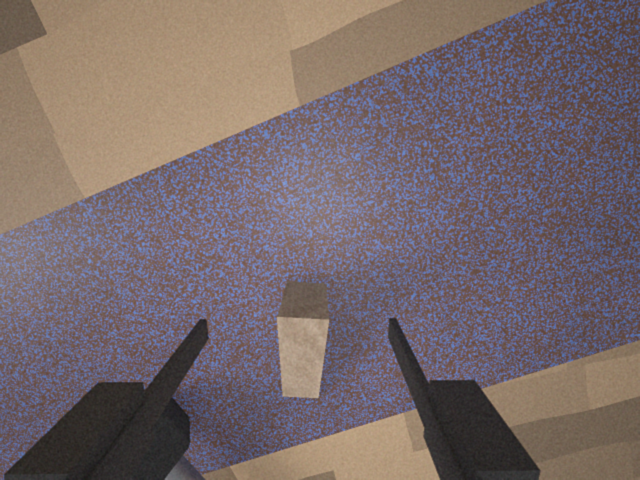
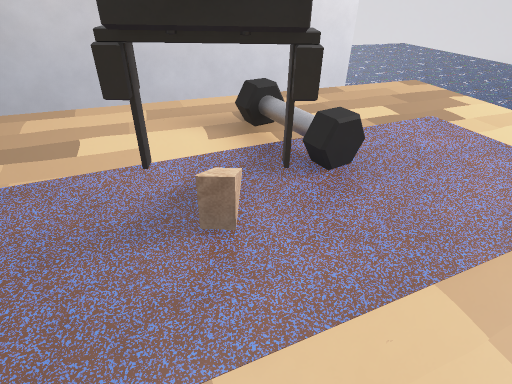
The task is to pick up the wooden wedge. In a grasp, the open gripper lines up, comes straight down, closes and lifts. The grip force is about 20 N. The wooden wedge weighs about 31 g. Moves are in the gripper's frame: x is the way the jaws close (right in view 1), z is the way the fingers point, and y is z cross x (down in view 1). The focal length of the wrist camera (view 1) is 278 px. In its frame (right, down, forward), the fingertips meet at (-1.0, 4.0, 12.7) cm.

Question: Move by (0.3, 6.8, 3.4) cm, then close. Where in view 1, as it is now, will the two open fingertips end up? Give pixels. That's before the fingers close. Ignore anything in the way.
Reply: (245, 393) and (374, 393)

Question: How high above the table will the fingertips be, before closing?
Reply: 1.8 cm

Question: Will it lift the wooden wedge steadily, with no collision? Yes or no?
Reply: No

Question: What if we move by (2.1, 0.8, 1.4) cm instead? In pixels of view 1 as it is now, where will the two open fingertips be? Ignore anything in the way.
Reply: (261, 327) and (421, 326)

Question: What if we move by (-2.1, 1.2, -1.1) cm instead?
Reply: (153, 366) and (344, 365)

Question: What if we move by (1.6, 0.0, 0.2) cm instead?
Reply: (245, 326) and (423, 325)
